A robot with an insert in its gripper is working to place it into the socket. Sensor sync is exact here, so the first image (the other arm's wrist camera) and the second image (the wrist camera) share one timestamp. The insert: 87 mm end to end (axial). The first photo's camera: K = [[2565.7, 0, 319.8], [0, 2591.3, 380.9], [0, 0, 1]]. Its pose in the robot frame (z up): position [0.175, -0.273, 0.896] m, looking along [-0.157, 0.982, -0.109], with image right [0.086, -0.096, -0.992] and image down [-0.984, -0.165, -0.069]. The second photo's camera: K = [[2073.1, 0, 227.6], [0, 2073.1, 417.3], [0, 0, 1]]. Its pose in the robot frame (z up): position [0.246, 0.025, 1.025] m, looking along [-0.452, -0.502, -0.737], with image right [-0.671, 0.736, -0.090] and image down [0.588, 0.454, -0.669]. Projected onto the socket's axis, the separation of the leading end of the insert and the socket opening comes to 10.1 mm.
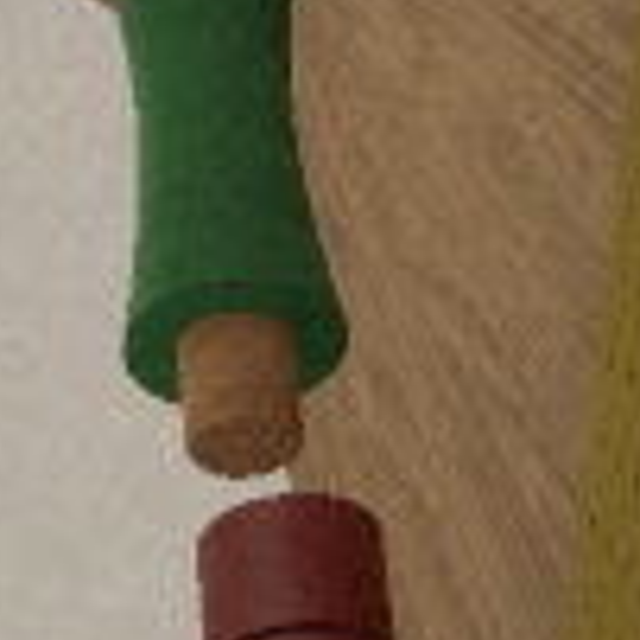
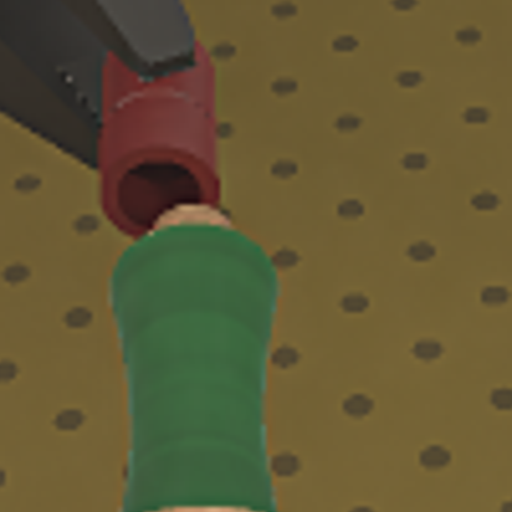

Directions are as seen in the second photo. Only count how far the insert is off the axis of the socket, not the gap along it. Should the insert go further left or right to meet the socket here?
left

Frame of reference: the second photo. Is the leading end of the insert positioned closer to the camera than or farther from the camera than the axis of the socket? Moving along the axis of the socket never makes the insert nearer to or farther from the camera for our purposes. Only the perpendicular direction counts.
Closer
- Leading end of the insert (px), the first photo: [245, 447]
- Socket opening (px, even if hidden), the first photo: [289, 542]
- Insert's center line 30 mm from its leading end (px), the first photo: [215, 124]
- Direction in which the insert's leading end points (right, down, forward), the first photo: [0.09, 0.82, -0.56]
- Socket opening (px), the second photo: [159, 195]
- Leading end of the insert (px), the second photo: [192, 236]
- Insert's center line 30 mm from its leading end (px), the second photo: [197, 436]
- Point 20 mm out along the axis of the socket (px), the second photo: [159, 315]
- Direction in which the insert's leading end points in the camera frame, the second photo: [-0.03, -0.68, 0.74]
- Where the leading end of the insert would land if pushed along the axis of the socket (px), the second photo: [191, 178]
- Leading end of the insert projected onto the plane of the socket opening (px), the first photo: [256, 570]

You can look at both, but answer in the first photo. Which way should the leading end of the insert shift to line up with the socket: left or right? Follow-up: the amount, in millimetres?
Right, 2.4 mm
